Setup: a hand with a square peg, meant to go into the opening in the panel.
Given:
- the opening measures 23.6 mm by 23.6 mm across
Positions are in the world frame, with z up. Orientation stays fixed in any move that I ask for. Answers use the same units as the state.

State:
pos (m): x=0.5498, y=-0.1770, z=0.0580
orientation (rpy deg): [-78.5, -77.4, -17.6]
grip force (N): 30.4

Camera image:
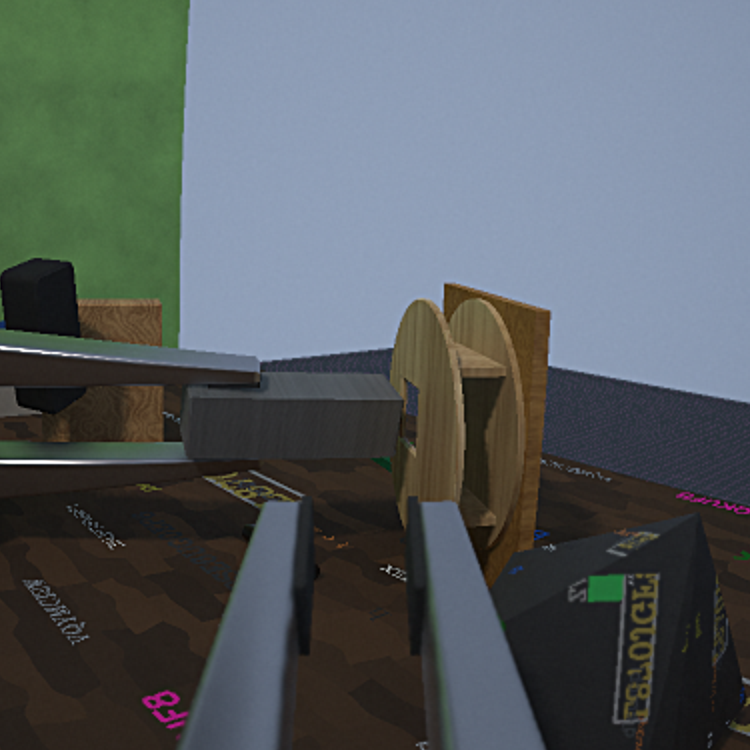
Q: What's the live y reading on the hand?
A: -0.1770
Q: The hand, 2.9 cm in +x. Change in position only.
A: x=0.0290, y=0.0000, z=0.0000
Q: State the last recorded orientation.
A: [-78.5, -77.4, -17.6]
